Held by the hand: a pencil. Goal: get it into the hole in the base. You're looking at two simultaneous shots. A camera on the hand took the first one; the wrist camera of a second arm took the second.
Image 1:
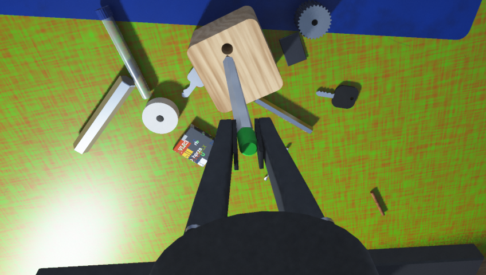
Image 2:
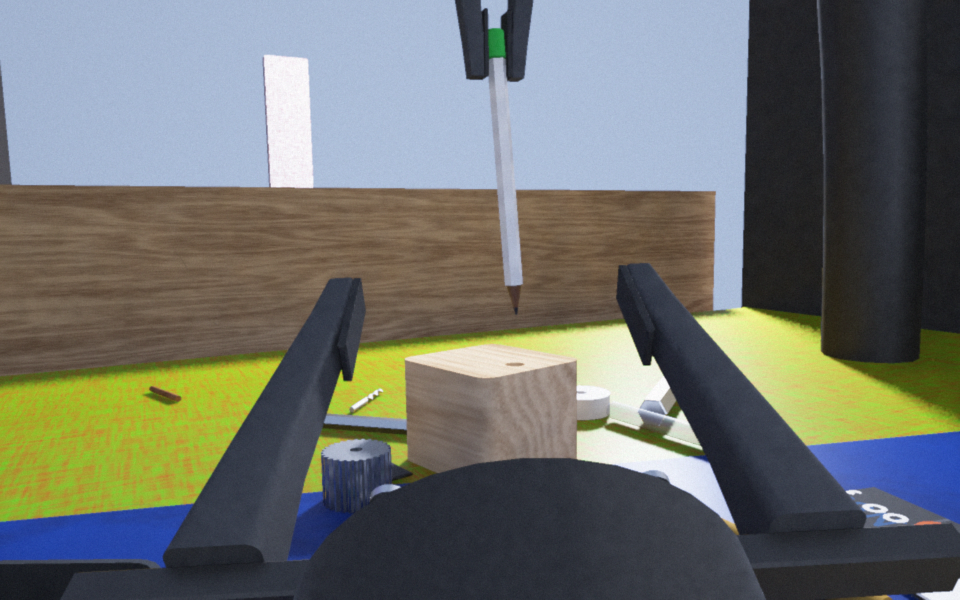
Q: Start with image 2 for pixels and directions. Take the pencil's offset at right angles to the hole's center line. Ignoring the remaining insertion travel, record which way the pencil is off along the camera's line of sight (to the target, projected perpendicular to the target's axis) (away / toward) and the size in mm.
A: Toward, 2.5 mm
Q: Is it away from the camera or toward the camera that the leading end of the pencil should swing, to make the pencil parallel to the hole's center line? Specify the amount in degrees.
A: toward, 1°
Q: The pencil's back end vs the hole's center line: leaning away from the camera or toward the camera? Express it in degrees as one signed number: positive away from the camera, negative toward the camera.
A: -1
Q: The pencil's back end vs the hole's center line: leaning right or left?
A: left
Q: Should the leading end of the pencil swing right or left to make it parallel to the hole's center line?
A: left
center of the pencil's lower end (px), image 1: (227, 55)
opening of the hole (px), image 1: (227, 49)
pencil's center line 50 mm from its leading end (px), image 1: (232, 79)
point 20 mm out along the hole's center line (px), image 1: (227, 56)
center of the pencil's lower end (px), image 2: (516, 314)
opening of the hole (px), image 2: (514, 364)
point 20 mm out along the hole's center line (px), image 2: (514, 324)
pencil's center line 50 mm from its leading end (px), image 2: (508, 212)
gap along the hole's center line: 25.3 mm
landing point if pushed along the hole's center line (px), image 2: (516, 365)
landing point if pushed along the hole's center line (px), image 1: (227, 45)
